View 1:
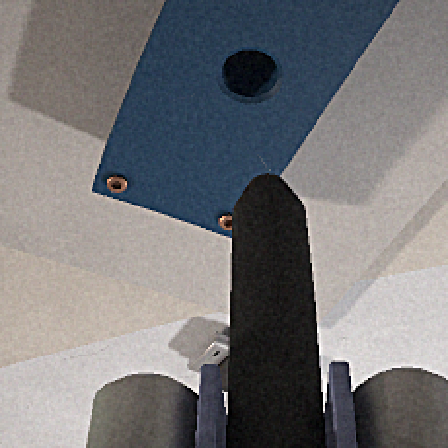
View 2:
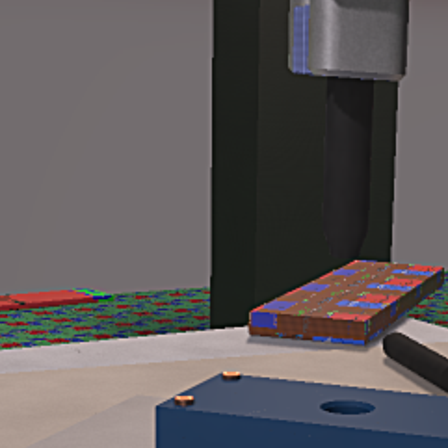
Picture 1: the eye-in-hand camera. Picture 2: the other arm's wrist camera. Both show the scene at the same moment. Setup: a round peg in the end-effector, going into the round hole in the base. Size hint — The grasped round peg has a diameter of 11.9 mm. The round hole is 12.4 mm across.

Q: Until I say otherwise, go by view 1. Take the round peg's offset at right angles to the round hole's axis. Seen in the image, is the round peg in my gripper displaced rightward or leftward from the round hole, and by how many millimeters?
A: Rightward, 3 mm
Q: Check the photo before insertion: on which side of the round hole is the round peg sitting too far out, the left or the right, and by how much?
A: The right, 3 mm
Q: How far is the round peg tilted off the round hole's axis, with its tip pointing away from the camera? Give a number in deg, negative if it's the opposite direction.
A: 0
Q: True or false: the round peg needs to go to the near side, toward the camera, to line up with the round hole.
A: True
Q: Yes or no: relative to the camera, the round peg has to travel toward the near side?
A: Yes
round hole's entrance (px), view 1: (249, 75)
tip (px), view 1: (267, 190)
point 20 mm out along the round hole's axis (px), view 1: (251, 117)
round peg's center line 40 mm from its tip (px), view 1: (274, 376)
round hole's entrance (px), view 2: (347, 407)
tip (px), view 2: (344, 256)
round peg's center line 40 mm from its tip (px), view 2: (349, 100)
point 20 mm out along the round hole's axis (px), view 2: (350, 335)
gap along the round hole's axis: 42 mm
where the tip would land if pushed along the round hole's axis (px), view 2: (339, 409)
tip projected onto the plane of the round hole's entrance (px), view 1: (261, 85)
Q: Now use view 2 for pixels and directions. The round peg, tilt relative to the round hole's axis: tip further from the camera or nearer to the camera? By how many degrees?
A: 0°
